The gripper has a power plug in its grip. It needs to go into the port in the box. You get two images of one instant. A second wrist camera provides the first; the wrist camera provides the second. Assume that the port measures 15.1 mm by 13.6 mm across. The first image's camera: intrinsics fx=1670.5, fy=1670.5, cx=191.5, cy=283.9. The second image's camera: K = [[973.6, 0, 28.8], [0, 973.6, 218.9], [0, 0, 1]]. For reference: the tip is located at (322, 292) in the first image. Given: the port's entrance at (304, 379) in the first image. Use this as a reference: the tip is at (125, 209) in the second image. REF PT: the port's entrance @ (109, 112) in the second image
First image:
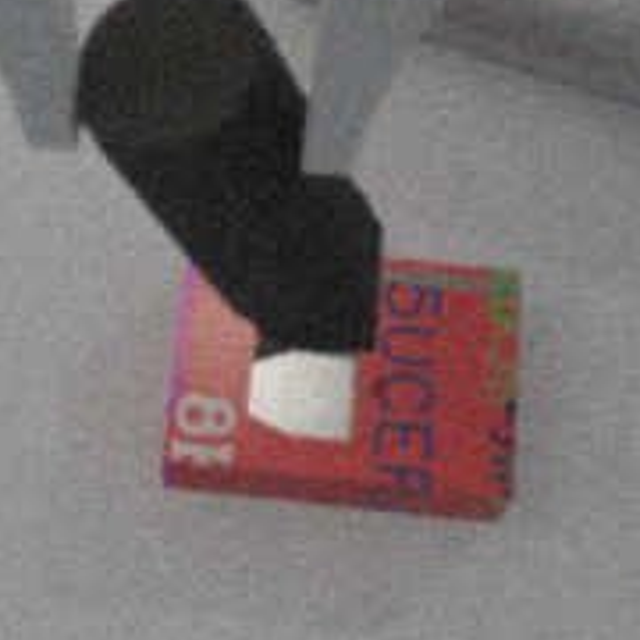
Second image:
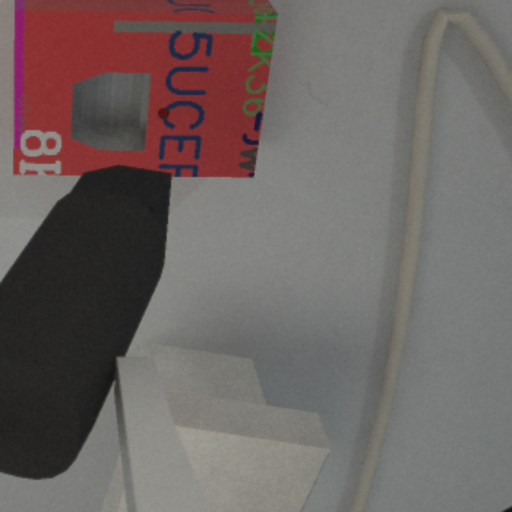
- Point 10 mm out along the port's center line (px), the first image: (309, 352)
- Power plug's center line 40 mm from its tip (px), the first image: (202, 118)
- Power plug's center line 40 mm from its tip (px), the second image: (36, 365)
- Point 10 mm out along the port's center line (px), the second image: (114, 136)
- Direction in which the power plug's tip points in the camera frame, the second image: [0.34, -0.47, 0.81]
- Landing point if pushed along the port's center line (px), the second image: (109, 119)
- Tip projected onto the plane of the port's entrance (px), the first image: (304, 389)

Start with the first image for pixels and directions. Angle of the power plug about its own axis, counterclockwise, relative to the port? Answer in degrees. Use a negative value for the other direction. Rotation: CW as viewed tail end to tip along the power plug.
0.8

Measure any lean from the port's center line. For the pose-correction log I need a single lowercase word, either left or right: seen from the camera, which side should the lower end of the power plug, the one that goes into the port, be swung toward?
left

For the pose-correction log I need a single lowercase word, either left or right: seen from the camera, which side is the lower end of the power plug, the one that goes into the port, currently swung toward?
right

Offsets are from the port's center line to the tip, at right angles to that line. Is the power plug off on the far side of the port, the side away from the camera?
No

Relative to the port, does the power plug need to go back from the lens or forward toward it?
Back from the lens, 1.4 mm.
